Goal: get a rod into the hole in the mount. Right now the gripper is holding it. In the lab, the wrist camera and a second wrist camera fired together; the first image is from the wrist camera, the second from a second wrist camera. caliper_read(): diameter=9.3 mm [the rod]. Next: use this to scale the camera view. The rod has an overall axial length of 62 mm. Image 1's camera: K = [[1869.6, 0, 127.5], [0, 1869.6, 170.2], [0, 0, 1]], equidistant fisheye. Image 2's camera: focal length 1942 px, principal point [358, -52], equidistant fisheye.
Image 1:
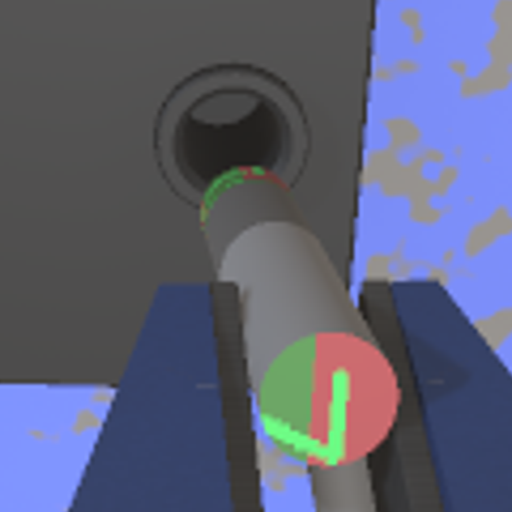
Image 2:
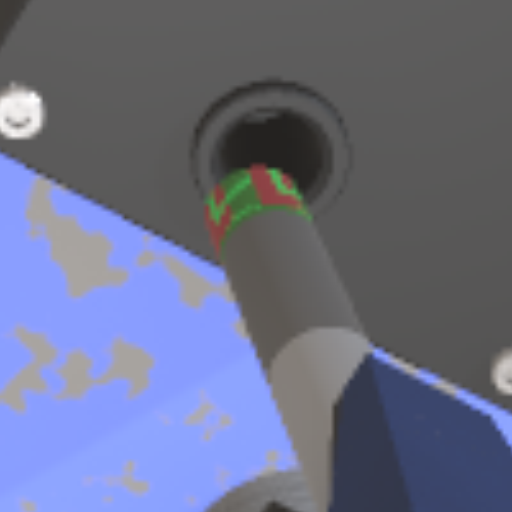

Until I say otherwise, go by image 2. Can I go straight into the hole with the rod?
No. Tilt the rod's back end 7 degrees to the left and 6 degrees nearer to the camera, pivoting on its tip. Move the rod 3 mm to the right and 1 mm further from the camera. Then push it straight in.
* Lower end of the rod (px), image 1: [247, 212]
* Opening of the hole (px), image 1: [232, 144]
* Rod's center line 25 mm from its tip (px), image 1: [273, 271]
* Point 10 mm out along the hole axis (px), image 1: [240, 177]
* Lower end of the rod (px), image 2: [252, 209]
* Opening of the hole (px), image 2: [272, 162]
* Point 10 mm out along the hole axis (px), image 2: [281, 207]
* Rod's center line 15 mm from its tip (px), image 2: [289, 296]
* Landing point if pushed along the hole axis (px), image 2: [243, 155]
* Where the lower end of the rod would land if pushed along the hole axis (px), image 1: [238, 171]
